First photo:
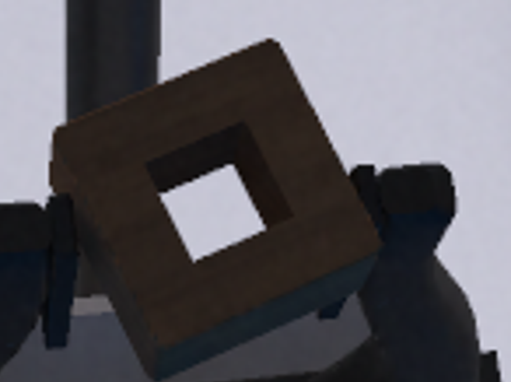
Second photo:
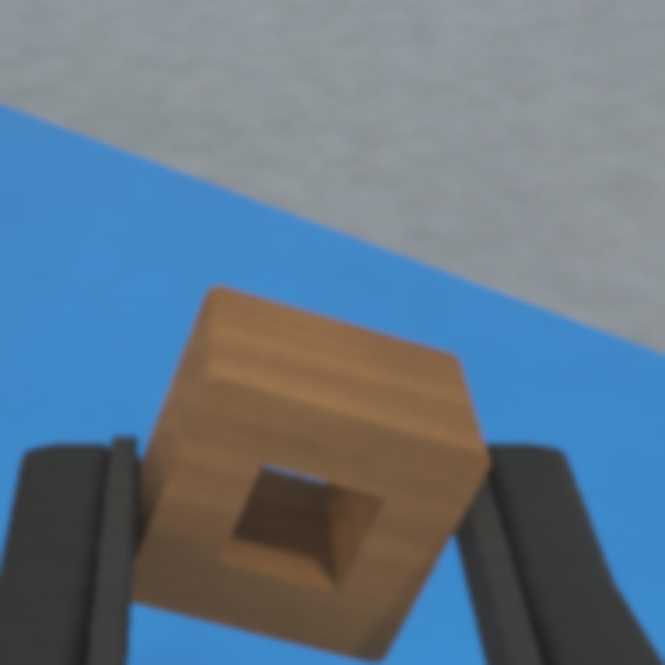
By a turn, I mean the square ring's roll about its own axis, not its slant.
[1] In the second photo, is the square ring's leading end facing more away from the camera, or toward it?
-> away

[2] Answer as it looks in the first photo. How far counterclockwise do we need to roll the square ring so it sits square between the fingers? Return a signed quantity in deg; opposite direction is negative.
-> -19

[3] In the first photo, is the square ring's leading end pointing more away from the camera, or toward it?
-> toward

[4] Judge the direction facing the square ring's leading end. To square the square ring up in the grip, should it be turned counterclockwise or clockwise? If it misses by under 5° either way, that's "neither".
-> clockwise

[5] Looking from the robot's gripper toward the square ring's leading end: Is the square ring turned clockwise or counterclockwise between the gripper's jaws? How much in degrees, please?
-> clockwise, 19°

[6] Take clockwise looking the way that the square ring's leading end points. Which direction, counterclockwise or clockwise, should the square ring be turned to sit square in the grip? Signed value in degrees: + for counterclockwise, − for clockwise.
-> 19
